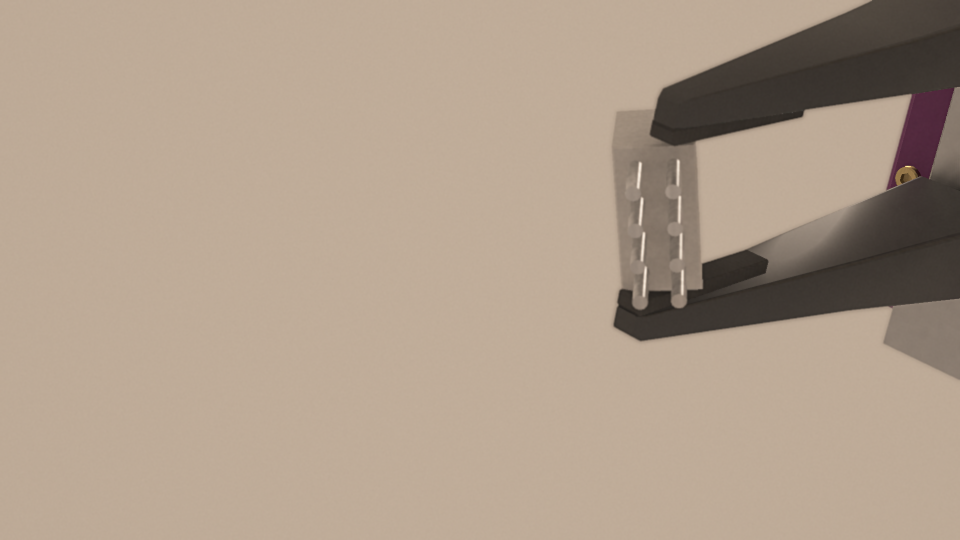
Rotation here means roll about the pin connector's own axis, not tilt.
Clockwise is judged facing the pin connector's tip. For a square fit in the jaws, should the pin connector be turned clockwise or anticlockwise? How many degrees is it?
Clockwise, 13.7°

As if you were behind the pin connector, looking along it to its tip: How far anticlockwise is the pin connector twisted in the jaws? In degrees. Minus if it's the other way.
-13.7

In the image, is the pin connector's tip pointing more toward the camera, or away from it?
Toward

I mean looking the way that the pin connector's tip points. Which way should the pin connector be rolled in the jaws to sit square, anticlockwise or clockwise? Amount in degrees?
Anticlockwise, 13.7°
